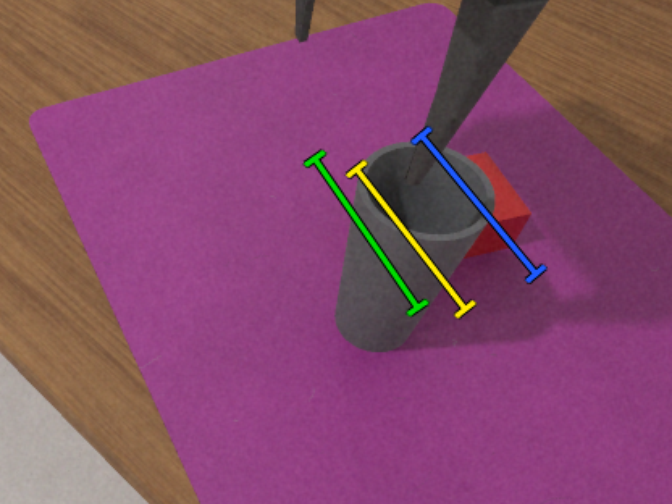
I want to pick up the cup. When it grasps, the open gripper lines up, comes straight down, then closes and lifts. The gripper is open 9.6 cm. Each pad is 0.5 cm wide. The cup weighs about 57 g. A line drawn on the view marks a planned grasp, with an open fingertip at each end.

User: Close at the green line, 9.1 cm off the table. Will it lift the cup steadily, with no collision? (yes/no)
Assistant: no
